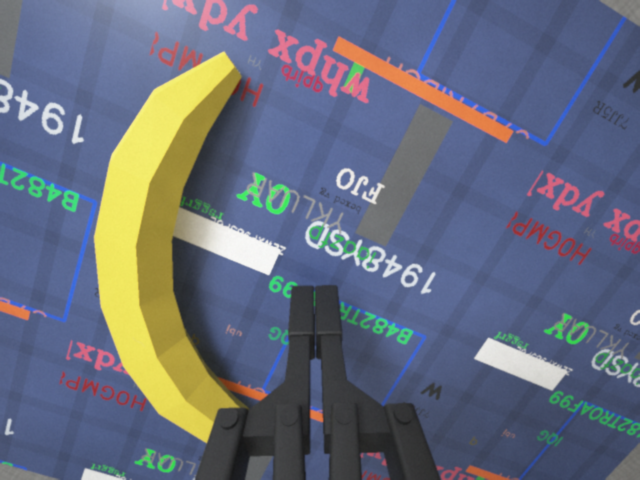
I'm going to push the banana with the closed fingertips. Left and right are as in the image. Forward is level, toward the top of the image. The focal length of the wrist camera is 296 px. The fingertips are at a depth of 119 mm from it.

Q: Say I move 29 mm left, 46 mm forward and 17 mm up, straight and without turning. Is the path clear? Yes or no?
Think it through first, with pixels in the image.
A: Path of the gripper's tip: [314, 298] to [217, 186]
Height above the table: 13 mm to 30 mm
Nothing is in the way.
Answer: Yes

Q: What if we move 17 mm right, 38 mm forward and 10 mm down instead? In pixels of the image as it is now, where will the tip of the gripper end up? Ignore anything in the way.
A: [355, 200]

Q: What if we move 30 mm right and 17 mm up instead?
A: [399, 319]

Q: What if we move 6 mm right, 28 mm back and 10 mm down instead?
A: [328, 342]
